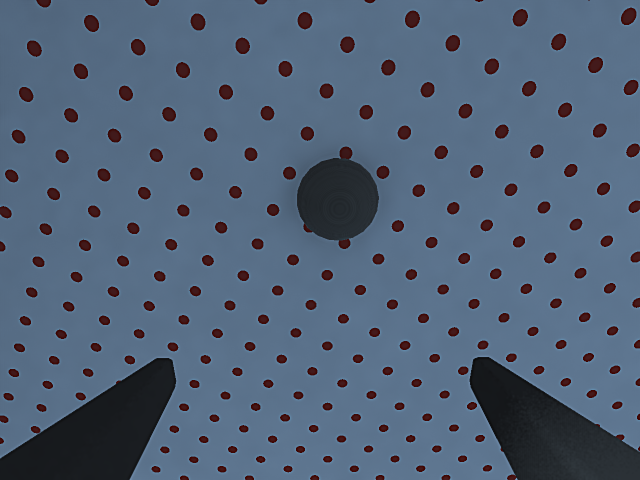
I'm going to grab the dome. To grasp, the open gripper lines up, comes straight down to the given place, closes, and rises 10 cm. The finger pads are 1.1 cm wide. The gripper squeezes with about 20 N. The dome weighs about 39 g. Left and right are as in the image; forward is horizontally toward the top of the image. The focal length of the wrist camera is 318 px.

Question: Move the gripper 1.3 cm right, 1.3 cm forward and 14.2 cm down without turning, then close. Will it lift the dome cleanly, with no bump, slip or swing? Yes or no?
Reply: No

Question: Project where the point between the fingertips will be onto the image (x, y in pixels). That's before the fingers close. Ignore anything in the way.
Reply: [339, 218]

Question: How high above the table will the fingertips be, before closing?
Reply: 1.9 cm

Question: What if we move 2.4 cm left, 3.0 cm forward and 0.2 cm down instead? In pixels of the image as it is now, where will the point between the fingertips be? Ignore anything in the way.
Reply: [238, 282]

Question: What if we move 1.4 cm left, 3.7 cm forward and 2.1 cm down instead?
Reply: [282, 238]

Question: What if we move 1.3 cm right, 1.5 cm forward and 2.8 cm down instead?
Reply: [356, 287]

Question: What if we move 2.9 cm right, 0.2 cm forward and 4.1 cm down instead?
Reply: [387, 300]
